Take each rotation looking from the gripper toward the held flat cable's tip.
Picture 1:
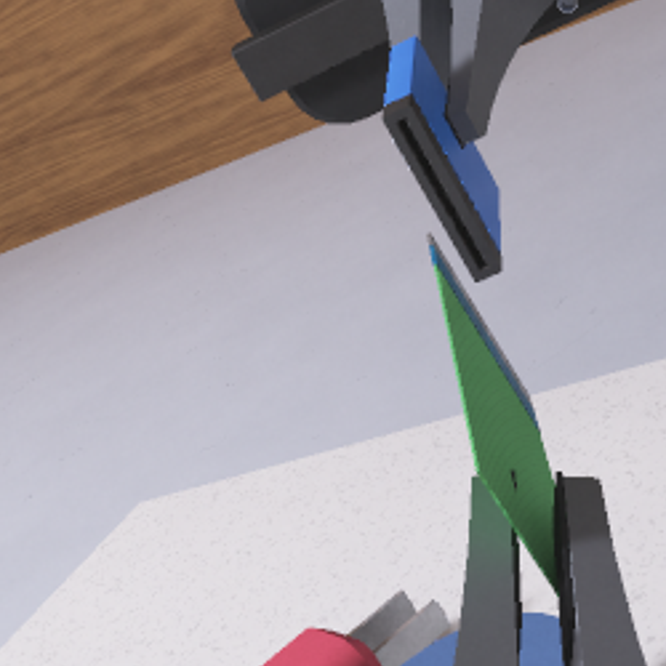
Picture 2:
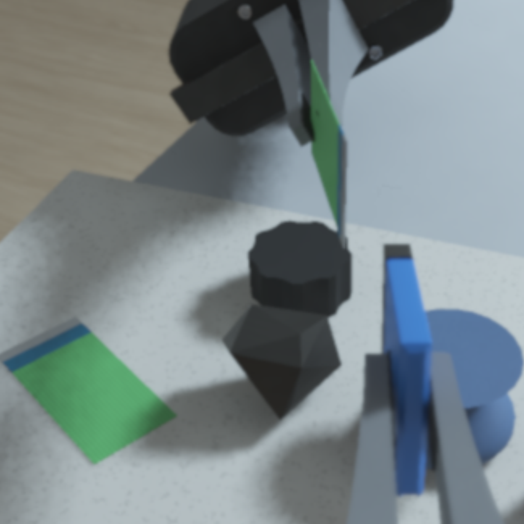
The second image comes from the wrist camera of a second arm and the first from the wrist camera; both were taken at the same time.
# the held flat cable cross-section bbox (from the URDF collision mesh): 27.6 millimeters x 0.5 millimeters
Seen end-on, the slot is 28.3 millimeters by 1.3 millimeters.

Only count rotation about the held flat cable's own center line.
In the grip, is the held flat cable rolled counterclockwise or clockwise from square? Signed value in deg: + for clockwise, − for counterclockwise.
-30
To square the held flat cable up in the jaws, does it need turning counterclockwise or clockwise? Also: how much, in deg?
Clockwise, 30°
